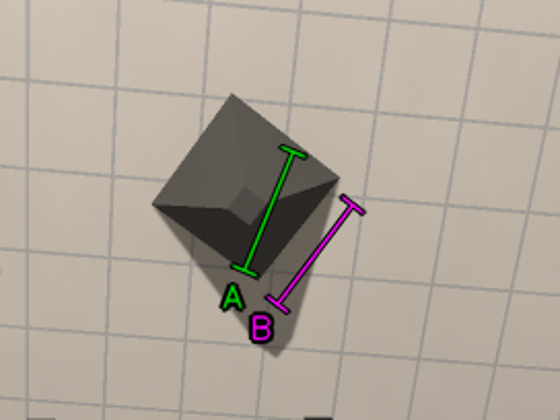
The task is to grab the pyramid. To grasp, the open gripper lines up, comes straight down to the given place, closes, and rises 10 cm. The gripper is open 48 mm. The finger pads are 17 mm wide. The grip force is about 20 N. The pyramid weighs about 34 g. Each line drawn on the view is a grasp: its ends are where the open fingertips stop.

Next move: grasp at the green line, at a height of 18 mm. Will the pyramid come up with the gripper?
No
